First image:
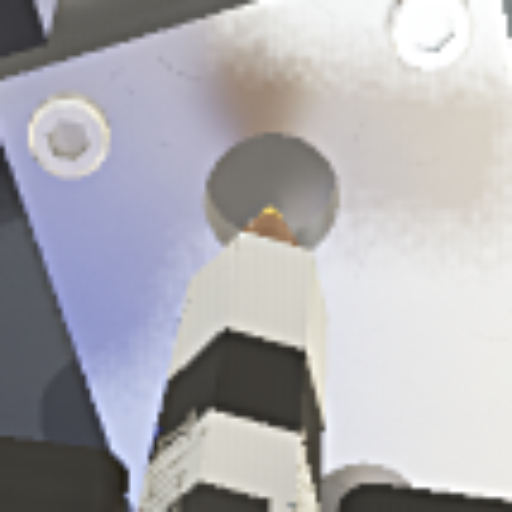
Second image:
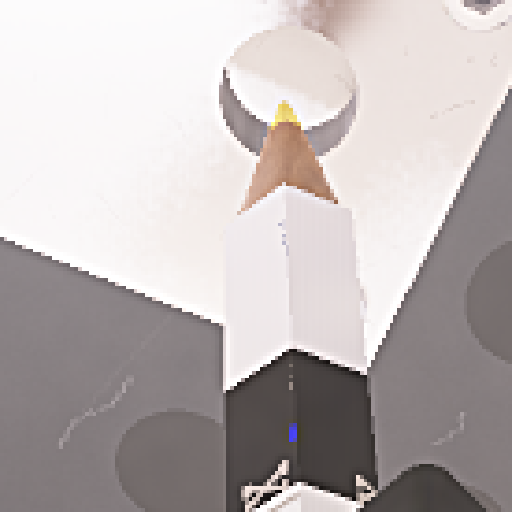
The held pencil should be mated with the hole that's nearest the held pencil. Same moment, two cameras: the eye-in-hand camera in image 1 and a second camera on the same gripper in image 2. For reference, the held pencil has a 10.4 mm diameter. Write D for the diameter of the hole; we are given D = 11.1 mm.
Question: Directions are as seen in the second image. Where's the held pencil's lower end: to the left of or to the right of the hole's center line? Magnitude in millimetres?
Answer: 0.2 mm left

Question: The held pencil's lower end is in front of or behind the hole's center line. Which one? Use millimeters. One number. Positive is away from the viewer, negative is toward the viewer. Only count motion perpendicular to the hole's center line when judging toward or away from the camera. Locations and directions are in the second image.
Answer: -0.2

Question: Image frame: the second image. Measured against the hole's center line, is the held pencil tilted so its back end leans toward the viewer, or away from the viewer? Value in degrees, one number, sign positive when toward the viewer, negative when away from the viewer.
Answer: 0

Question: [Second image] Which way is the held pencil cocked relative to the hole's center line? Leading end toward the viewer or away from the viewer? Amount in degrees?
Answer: 0°
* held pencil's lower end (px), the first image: [270, 213]
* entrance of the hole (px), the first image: [271, 200]
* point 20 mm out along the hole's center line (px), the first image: [274, 299]
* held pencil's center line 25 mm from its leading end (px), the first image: [257, 314]
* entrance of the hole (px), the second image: [288, 96]
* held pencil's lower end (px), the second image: [284, 107]
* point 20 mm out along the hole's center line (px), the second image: [268, 221]
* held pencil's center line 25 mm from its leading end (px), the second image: [293, 275]
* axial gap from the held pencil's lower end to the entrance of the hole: 2.3 mm
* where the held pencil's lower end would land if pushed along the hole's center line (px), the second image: [286, 94]
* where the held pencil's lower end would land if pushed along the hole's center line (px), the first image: [270, 203]
